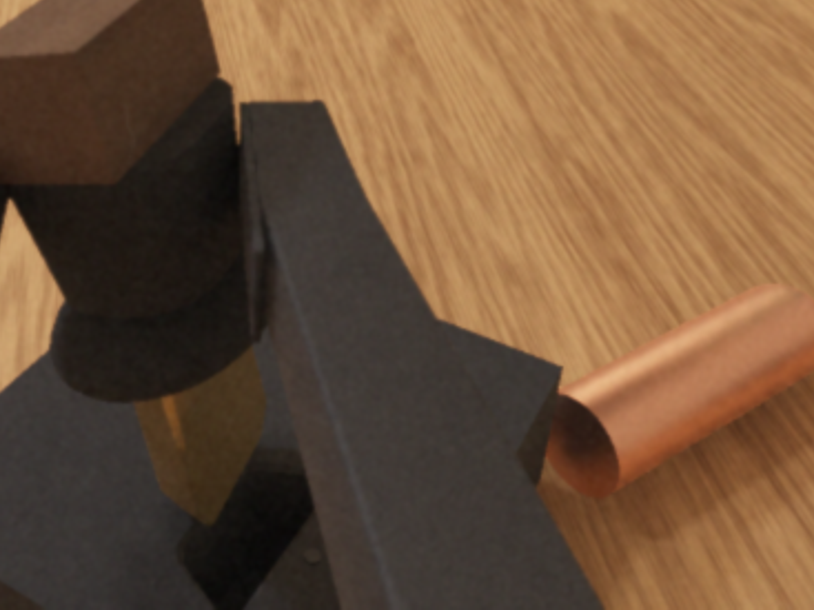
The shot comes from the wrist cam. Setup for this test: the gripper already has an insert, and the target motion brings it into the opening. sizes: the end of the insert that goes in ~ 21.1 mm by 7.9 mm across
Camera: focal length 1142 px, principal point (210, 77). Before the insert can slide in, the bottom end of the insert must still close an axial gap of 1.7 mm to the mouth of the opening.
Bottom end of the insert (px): (216, 474)
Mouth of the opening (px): (249, 525)
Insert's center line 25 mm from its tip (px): (169, 311)
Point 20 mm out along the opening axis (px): (253, 403)
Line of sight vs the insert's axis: 51°
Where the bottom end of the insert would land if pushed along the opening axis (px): (216, 483)
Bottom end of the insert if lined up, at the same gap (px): (250, 515)
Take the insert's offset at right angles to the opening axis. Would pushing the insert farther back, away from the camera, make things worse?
Yes
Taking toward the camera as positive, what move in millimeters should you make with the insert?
6.4 mm
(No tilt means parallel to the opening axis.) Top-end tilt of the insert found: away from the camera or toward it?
The top end is tilted 6° away from the camera.
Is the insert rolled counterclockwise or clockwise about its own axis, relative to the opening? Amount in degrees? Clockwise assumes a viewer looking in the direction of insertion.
Counterclockwise, 9°
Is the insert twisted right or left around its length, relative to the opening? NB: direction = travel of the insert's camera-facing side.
Right
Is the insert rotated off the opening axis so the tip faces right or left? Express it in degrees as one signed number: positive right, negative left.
+14
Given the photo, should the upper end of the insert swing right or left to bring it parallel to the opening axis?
Right
